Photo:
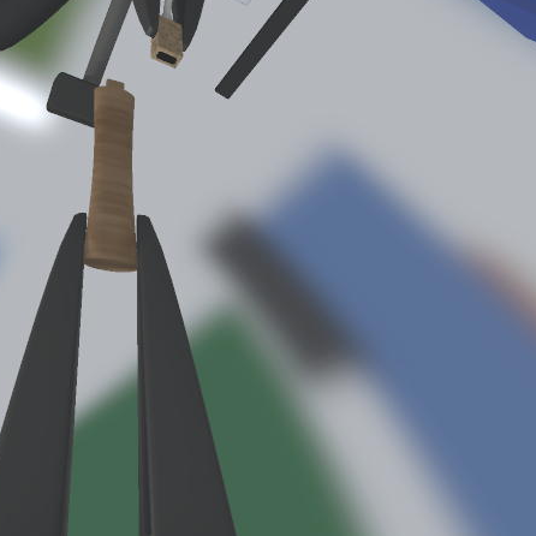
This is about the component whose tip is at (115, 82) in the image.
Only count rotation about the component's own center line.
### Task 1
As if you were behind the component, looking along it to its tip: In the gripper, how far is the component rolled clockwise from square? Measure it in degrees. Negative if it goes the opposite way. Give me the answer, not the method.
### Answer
15.8

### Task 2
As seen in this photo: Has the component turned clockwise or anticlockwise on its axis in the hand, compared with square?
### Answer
Clockwise

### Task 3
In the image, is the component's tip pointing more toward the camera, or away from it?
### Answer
Away

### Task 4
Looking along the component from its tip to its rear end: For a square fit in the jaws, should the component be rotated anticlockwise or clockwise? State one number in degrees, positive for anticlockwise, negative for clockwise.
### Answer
-15.8

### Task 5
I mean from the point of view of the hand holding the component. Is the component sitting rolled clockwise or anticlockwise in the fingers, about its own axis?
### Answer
Clockwise
